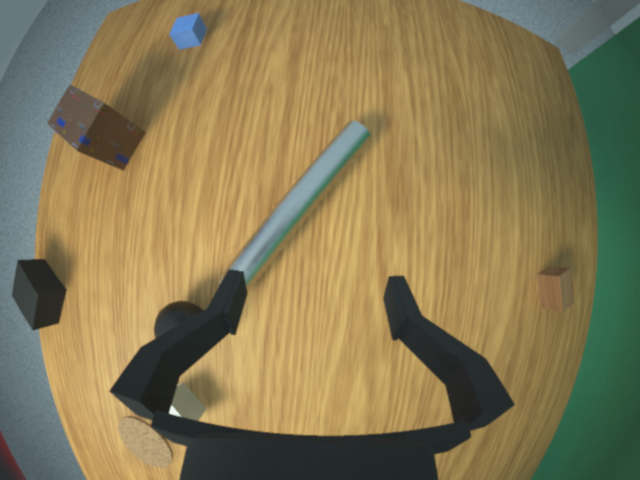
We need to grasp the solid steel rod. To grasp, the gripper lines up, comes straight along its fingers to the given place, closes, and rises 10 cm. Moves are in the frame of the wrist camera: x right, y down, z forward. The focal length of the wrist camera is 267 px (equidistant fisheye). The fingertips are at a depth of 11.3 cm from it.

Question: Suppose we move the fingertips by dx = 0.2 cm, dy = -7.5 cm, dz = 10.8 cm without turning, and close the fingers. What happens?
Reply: It slips out of the fingers as they lift.

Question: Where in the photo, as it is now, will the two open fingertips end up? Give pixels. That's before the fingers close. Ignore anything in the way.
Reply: (284, 173) and (356, 175)

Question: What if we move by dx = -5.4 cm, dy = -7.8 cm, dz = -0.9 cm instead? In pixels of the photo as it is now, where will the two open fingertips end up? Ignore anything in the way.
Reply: (145, 119) and (260, 107)

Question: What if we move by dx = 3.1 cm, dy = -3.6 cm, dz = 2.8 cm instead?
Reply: (318, 206) and (426, 212)
